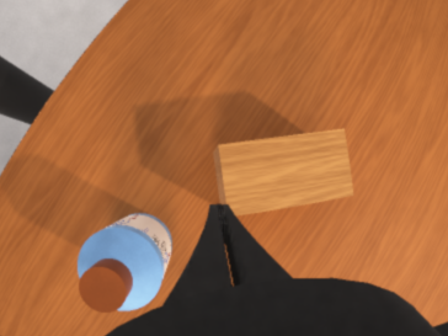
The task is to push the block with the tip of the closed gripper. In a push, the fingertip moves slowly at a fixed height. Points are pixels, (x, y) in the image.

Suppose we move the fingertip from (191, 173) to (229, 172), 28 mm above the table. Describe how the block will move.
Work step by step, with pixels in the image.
In the image, it goes mostly right.
The center of mass is at (278, 172).
The push's line passes through the center of mass.
Pushing right, through the center of mass, slides it with almost no turn.
Answer: It slides along with almost no turn.
